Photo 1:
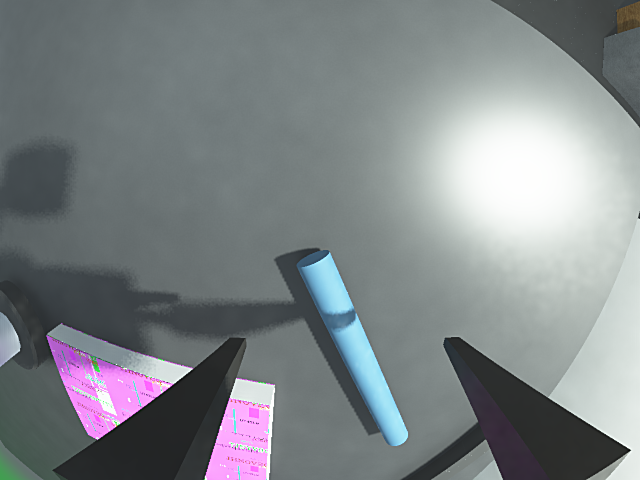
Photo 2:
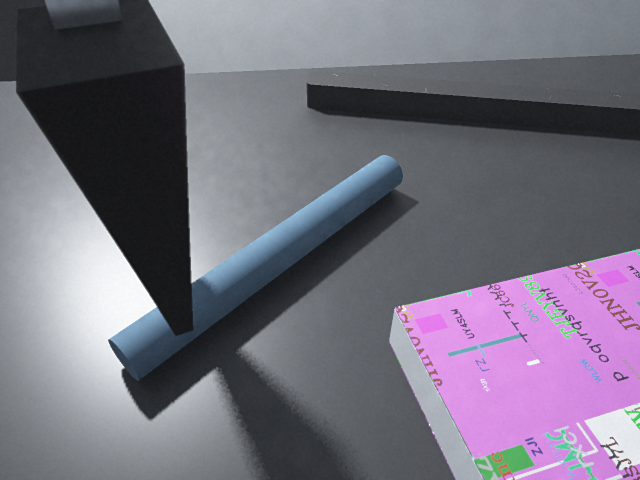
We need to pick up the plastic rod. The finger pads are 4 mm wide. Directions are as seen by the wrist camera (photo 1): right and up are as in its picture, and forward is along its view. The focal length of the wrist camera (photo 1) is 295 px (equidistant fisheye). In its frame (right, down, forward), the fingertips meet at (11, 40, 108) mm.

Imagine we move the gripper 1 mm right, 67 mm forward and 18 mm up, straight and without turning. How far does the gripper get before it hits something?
About 50 mm

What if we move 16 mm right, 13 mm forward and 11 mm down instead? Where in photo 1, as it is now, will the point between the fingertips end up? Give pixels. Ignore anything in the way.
(380, 357)

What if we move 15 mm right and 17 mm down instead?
(383, 381)
